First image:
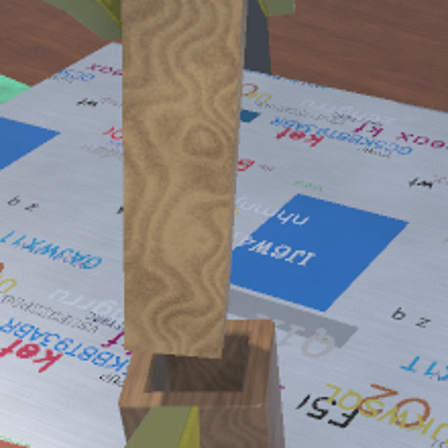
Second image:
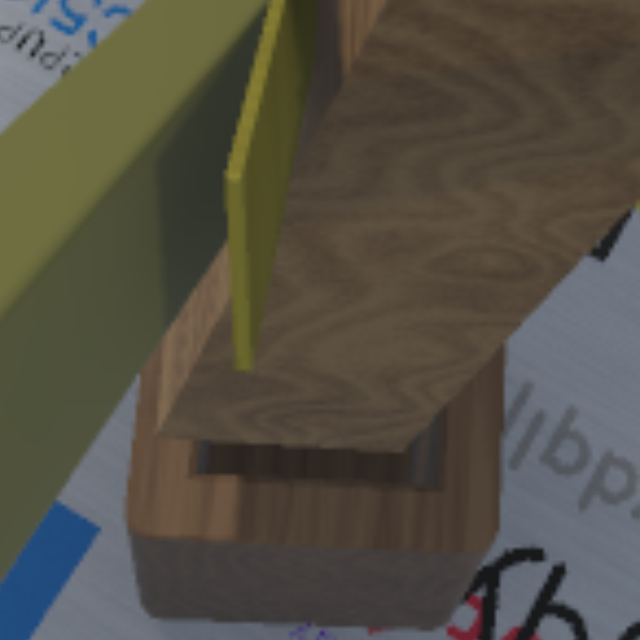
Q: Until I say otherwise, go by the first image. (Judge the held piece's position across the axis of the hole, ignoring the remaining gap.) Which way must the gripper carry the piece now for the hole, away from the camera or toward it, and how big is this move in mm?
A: Toward the camera, 1.4 mm.
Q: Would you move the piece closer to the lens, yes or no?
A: Yes
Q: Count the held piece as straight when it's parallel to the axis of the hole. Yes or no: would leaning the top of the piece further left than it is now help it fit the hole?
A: yes
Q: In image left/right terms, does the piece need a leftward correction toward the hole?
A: No
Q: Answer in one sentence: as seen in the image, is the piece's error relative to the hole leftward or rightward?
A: Its error is leftward.
